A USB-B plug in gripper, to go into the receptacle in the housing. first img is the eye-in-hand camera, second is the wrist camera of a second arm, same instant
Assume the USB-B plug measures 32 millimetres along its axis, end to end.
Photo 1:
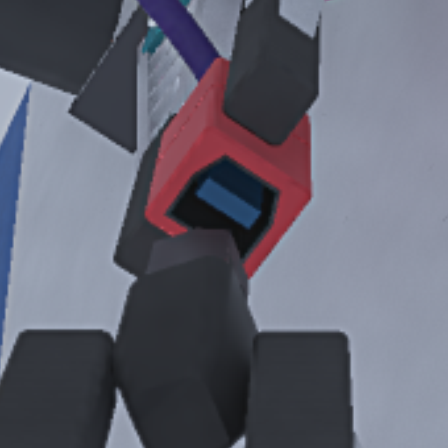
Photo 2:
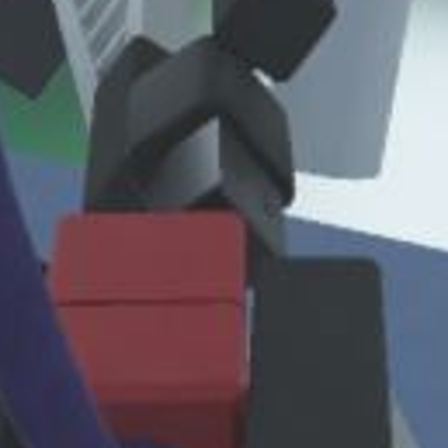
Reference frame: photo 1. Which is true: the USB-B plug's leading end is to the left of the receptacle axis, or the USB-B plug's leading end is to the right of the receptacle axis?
left

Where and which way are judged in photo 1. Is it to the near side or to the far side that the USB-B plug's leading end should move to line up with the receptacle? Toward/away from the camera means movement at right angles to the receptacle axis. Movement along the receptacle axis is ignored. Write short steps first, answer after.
Photo 1: tip at (204, 266), receptacle at (228, 206)
Photo 2: tip at (212, 252), receptacle at (154, 298)
Let g be the gap along the axis, d the offset away from photo 1's camera, and s the offset to the right in photo 1
s ≈ -1.6 mm
In photo 1 it looks 6.0 mm out along the axis: 0.38 g + 0.92 d + 0.01 s = 6.0
In photo 2 it looks 3.5 mm out along the axis: 0.45 g - 0.33 d - 0.83 s = 3.5
Solving: g = 7.4 mm, d = 3.5 mm
Answer: near side

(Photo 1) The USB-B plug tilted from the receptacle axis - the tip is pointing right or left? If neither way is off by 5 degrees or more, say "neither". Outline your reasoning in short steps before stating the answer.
Tip at (204, 266)
30 mm back along its center line: (180, 413)
If it were straight, that would be at (184, 423)
The difference has a component of 5.0 px left
At about 12.65 px/mm, that's 5.0 / 12.65 = 0.4 mm
Its back end leans asin(0.4 / 30) = 1° that way, so its tip points right
Answer: neither

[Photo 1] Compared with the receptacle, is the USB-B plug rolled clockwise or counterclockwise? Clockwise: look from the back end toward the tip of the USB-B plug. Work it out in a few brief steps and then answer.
Across its tip, its midline runs from (169, 277) to (239, 254)
Matched to the receptacle, that would run from (183, 294) to (225, 237)
So it's rolled about 36° clockwise
Answer: clockwise

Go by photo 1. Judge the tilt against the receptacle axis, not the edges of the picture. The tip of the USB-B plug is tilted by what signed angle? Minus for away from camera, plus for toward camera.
-2°
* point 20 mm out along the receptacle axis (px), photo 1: (219, 292)
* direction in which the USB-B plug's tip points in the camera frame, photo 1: [-0.03, -0.45, 0.89]
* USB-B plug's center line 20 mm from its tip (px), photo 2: (210, 139)
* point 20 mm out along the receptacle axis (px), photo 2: (163, 181)
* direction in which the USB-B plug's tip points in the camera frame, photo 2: [0.06, 0.47, -0.88]
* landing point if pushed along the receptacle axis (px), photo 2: (211, 299)
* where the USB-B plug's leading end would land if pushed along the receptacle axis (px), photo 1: (208, 235)

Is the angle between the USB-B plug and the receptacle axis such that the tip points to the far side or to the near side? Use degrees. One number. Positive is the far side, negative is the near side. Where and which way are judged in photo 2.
+1

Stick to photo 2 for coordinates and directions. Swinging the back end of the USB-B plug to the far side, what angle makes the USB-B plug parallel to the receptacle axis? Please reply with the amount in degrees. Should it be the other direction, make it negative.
+1

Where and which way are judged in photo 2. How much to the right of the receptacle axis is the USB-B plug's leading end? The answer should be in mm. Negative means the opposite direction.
+3.8

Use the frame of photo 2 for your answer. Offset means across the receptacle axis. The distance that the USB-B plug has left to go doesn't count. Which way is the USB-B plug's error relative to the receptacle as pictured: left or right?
Right
